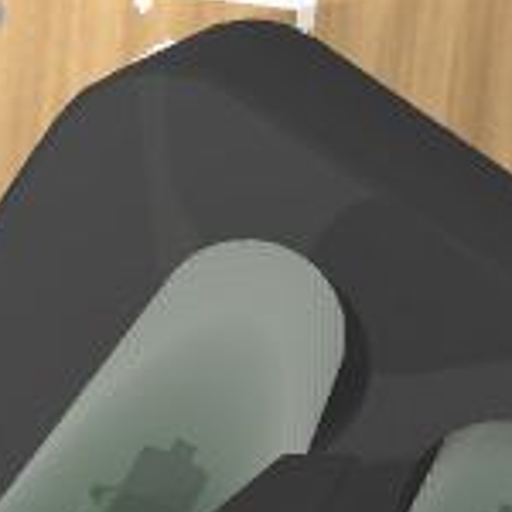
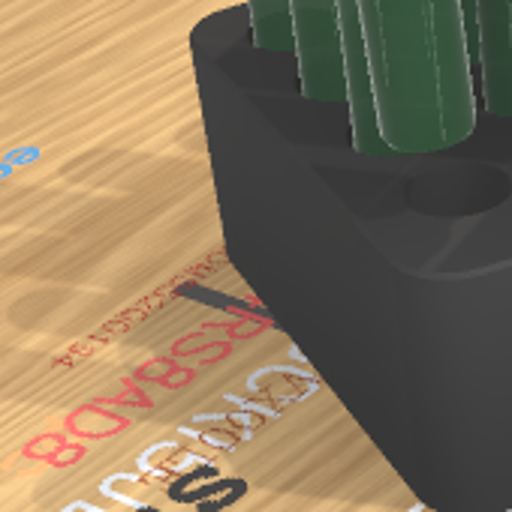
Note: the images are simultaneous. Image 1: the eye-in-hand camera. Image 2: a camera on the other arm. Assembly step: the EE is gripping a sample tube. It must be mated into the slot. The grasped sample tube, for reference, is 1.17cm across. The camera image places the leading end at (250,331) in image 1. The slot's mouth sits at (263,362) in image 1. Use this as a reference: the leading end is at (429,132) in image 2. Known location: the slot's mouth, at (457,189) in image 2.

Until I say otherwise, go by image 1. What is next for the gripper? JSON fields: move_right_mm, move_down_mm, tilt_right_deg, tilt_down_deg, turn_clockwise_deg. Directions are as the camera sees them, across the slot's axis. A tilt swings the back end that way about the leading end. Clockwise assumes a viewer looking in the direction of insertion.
{"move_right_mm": -0.8, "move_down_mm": 3.7, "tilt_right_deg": -4, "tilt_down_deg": 0, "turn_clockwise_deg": 0}
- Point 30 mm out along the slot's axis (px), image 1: (174,465)
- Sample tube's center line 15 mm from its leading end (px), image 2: (410,10)
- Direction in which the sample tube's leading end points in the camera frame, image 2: [0.15, 0.74, 0.65]
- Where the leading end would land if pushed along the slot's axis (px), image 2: (436,202)
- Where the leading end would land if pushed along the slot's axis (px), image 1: (274,305)
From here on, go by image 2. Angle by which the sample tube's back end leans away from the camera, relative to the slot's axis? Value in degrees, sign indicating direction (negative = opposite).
2
